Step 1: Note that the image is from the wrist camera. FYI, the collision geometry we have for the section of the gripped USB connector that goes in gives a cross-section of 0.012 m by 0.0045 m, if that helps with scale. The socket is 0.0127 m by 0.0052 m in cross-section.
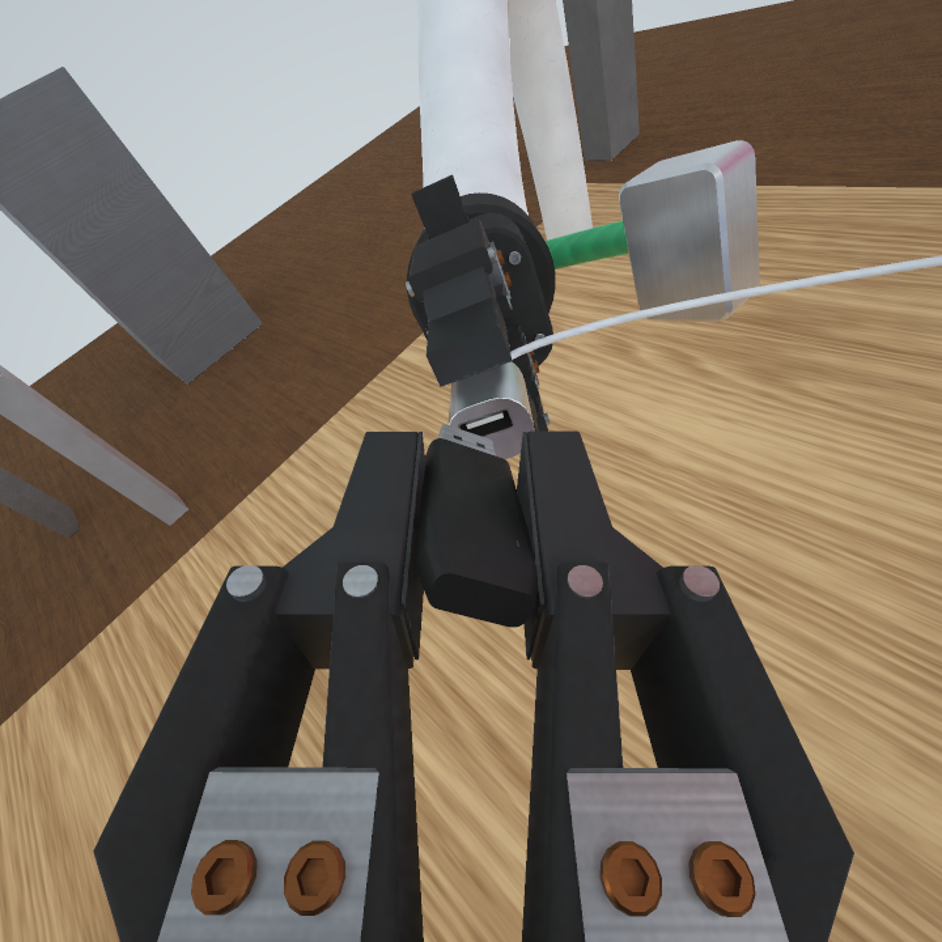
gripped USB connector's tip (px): (464, 440)
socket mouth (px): (486, 425)
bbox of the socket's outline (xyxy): [458, 409, 513, 441]
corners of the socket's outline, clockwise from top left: (458, 425), (506, 409), (513, 426), (466, 441)
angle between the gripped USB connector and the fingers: 22°
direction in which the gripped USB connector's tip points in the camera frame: [-0.06, -0.46, 0.89]
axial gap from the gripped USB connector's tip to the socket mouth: 11.9 mm
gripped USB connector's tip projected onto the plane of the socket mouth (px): (465, 414)
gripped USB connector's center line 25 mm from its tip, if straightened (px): (462, 511)
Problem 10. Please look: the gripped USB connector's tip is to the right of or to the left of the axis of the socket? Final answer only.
left
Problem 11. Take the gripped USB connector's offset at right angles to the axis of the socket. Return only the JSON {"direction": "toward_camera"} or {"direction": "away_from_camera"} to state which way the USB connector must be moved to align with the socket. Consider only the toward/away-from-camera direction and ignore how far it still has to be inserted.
{"direction": "away_from_camera"}
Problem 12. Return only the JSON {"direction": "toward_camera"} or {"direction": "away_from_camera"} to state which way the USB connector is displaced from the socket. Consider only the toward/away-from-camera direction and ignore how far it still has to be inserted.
{"direction": "toward_camera"}
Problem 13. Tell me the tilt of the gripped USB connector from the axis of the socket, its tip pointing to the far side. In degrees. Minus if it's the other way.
8
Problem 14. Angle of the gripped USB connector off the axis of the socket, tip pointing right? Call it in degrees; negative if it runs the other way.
-4
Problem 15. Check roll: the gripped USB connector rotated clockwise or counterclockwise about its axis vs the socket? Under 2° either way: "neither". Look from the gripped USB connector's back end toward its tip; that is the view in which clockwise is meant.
clockwise
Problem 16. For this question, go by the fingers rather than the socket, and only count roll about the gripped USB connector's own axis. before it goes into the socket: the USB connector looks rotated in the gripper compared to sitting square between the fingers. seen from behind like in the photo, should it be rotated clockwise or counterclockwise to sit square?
counterclockwise
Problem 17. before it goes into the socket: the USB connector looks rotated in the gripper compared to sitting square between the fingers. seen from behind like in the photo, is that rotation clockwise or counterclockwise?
clockwise
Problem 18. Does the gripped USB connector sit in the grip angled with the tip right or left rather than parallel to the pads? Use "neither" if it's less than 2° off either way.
left
